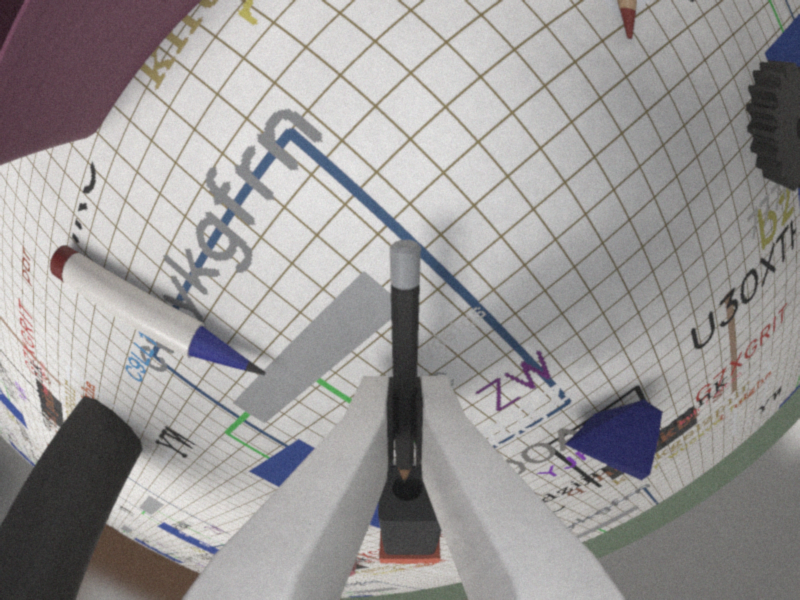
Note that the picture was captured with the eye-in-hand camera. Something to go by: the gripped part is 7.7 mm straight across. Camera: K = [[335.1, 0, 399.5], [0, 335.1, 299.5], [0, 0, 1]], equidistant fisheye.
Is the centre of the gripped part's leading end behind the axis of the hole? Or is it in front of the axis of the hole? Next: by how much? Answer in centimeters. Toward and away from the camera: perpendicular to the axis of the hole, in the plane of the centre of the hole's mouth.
0.31 cm in front
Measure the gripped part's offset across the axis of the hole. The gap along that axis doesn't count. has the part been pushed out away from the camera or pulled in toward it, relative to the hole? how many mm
pulled in toward the camera, 3.1 mm
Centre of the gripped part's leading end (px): (404, 481)
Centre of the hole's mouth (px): (407, 487)
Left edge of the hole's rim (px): (392, 487)
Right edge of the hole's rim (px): (422, 487)
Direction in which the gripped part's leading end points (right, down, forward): [0.01, 0.86, 0.51]
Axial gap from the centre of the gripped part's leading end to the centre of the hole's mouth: 1.28 cm
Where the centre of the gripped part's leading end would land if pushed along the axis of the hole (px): (404, 493)
